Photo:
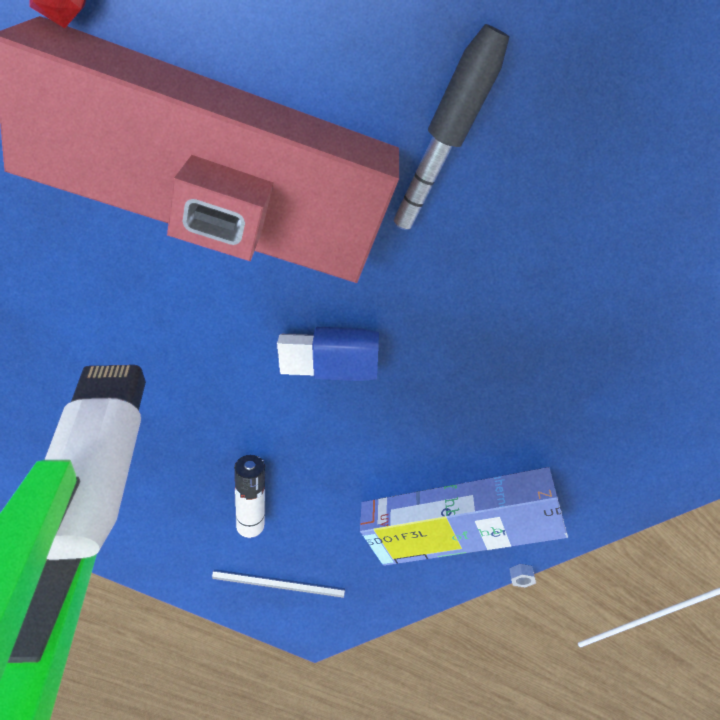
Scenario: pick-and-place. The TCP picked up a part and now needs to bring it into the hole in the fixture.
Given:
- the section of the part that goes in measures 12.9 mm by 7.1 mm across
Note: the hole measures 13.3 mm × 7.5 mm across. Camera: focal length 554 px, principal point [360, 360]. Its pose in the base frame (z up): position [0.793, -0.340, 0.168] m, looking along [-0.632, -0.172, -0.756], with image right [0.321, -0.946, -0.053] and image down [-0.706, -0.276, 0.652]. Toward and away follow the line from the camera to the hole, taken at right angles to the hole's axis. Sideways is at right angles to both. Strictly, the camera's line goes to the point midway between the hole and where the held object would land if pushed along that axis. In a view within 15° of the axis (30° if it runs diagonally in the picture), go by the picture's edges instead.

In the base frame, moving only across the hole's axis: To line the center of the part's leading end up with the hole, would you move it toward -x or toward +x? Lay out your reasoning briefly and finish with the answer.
Move to the right ≈ 2.5 mm, along [-0.28, -0.96, 0.00]
Move away from the viewer ≈ -27.2 mm, along [-0.96, 0.28, 0.00]
x: 2.5 × -0.28 + -27.2 × -0.96 = 25.4 mm
Answer: +x

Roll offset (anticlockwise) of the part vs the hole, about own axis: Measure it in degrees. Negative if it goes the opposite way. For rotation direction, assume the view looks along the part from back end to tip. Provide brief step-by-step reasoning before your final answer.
Across its tip, its midline runs from [85, 376] to [144, 374]
Matched to the hole, that would run from [84, 370] to [144, 379]
So it's rolled about 16° anticlockwise
Answer: 16

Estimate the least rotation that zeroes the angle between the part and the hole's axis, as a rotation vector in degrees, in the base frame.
[-9, 1, 0]

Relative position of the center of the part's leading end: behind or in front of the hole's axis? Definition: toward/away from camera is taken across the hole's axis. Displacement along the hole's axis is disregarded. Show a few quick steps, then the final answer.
Tip at [115, 375], hole at [213, 222]
Gap along the axis ≈ 35.7 mm
Pushed straight in, it lands at [164, 289]
Its miss has a component of 82.3 px away from the viewer
Scale that way ≈ 3.03 px/mm
Offset = 82.3 / 3.03 = 27.2 mm
Answer: Behind

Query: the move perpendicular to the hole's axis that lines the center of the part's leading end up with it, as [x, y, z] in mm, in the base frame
[25.4, -9.9, 0.0]

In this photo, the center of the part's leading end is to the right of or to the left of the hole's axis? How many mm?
2.5 mm left

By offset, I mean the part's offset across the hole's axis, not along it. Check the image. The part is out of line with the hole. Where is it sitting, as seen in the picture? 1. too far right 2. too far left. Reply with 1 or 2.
2

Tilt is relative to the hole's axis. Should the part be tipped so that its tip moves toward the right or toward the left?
Its tip should move toward the right.

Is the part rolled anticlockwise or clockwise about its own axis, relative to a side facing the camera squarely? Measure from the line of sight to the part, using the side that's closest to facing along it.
Anticlockwise

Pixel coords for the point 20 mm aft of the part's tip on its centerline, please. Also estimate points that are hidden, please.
[93, 445]

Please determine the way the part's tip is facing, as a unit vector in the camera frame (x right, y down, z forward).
[-0.09, -0.70, 0.71]

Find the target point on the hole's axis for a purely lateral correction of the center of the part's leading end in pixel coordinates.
[169, 303]
